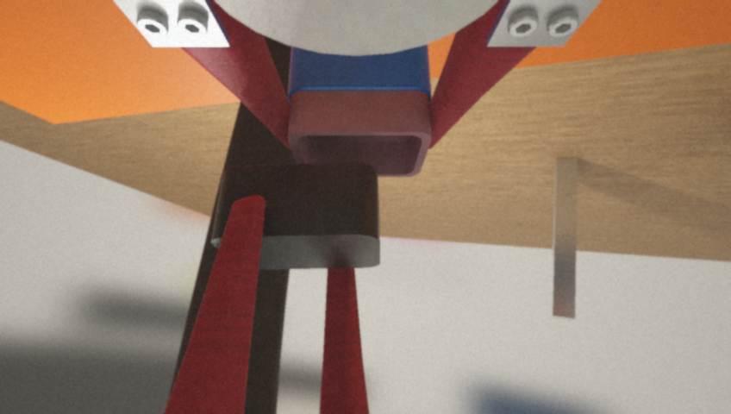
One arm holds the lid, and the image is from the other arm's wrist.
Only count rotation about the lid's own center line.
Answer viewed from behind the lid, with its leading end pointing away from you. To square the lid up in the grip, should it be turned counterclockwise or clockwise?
counterclockwise
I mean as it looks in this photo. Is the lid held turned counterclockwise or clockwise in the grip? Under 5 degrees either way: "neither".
clockwise
